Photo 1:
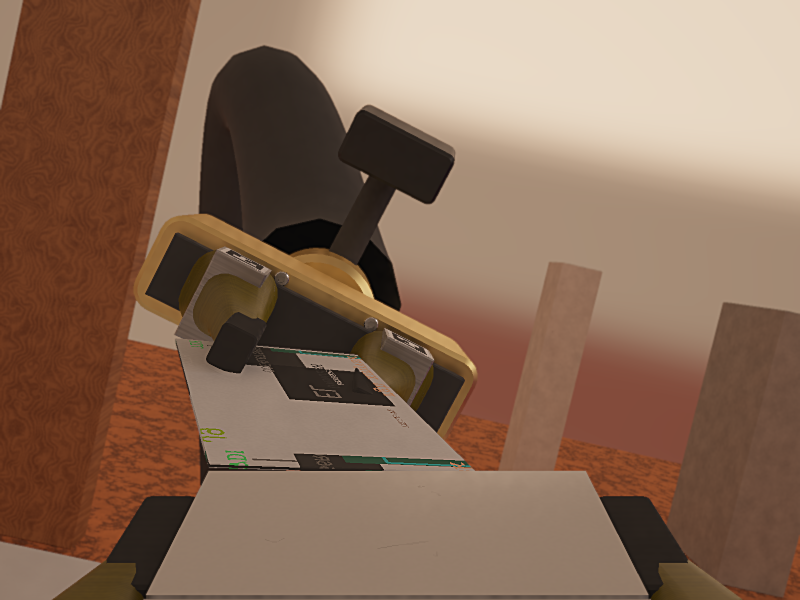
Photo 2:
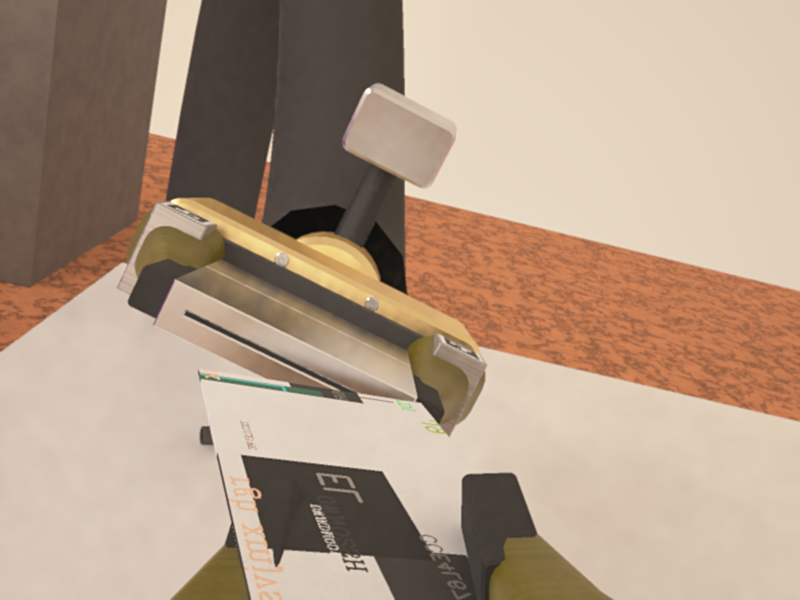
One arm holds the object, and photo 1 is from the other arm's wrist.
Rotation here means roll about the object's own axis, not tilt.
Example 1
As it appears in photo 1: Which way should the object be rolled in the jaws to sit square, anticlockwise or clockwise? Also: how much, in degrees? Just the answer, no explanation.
Clockwise, 18.3°
